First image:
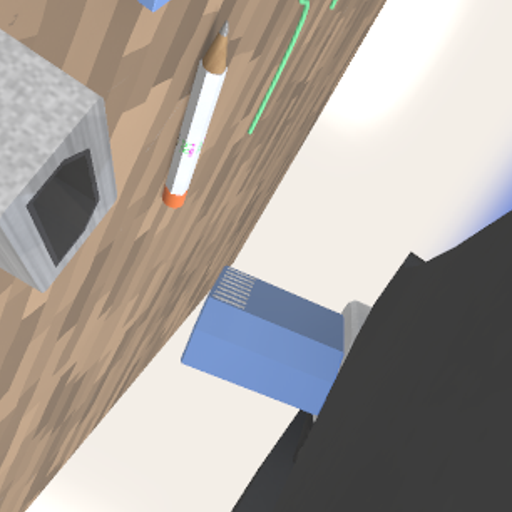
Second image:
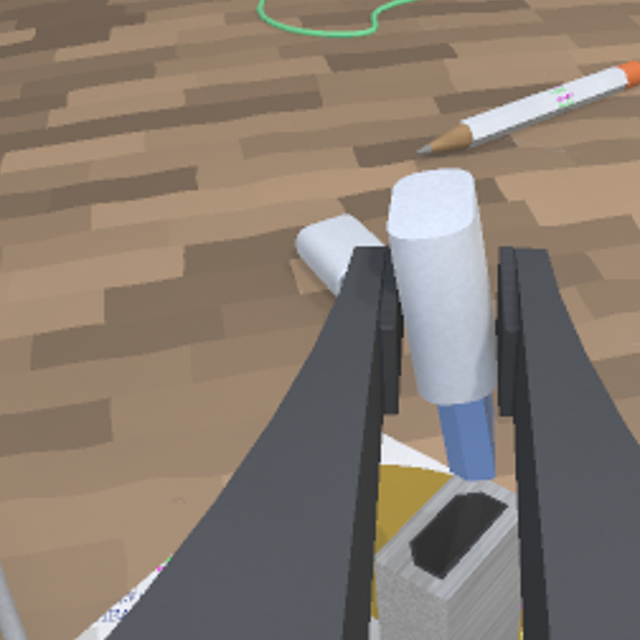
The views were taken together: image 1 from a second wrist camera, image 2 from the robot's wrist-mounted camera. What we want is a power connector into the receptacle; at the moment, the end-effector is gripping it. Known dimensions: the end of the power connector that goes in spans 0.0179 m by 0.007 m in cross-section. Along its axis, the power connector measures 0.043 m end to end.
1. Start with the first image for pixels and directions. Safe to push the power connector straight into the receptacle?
Not yet. Swing the power connector's back end 10° down in the image, pivoting on its tip. Roll it 35° clockwise, as seen from its back end. Shift the power connector 1 mm up in the image and 4 mm towards the camera. Then guide it straight in.
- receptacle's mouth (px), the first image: [69, 207]
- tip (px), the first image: [205, 306]
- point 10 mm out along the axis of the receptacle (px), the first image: [154, 261]
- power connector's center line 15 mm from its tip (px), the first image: [326, 355]
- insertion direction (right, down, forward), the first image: [-0.82, -0.54, -0.20]
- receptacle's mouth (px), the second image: [454, 530]
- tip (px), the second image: [472, 444]
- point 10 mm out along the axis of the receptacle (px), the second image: [455, 489]
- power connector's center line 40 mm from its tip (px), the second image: [434, 218]
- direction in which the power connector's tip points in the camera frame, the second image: [0.13, 0.84, 0.53]
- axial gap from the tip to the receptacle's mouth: 17 mm
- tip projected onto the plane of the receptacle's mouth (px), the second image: [470, 514]
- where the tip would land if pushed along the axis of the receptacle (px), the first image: [72, 222]

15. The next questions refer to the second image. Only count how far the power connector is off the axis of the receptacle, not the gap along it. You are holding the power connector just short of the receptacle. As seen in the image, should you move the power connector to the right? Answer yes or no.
No

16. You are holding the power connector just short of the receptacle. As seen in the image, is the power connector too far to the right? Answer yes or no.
Yes
